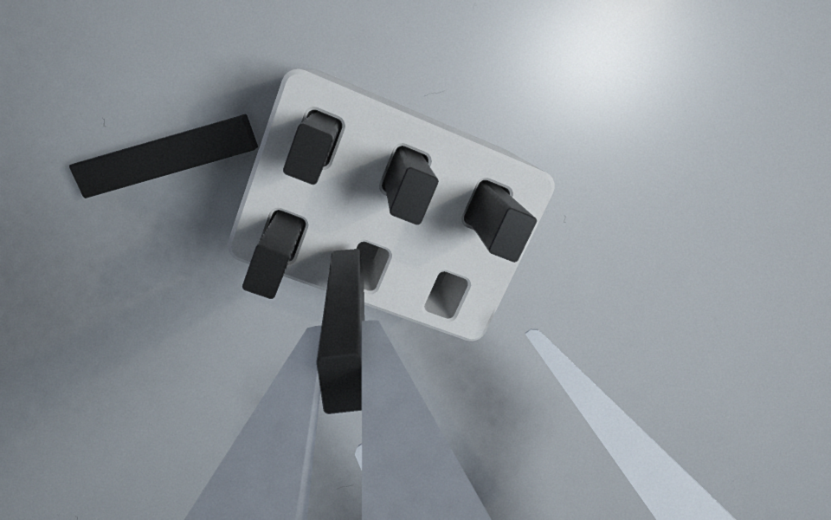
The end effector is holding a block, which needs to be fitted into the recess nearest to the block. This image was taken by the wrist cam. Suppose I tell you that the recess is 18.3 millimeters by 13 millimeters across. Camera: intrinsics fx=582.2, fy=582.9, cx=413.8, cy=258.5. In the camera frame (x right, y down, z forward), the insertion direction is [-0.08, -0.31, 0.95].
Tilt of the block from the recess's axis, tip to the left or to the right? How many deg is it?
left, 1°
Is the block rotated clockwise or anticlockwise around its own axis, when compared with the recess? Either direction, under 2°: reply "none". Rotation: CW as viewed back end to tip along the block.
anticlockwise
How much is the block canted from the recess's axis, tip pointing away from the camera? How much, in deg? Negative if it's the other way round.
-1
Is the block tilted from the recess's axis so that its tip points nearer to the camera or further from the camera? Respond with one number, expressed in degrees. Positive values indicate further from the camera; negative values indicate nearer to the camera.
-1
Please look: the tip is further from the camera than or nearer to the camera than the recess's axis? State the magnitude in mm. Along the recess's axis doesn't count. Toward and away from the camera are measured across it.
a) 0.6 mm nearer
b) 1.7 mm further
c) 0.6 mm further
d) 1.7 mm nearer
d
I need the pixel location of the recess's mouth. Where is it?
(367, 267)
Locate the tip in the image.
(348, 269)
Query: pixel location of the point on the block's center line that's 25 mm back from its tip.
(346, 296)
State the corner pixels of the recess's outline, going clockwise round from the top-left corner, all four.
(359, 240), (391, 252), (374, 293), (342, 282)
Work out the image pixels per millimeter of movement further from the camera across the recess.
2.5
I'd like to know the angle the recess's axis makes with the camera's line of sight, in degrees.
19°
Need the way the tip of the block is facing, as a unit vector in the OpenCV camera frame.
[-0.09, -0.33, 0.94]
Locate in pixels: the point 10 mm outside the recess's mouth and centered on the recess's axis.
(367, 276)
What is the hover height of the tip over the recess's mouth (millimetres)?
8.3 mm
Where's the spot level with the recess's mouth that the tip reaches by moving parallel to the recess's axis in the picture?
(348, 262)
